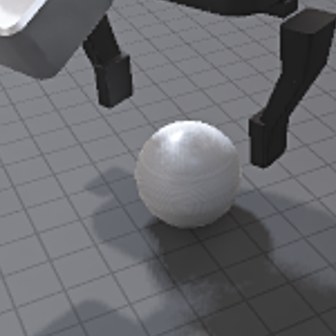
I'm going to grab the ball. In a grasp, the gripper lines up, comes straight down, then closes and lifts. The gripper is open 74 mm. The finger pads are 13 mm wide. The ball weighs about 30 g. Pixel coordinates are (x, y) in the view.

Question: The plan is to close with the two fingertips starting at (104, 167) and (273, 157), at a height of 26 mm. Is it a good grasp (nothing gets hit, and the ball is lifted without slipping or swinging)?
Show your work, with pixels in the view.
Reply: Way in: clear.
The fingers overlap it by 20 mm from their tips.
Width at the pads: 44 mm
Once gripped, the pads press on it about 10° from head-on.
Weight: about 30 g
Center of mass: (188, 174), 4 mm horizontally from the middle of where it's gripped
The pads can hold that.
Answer: Yes.
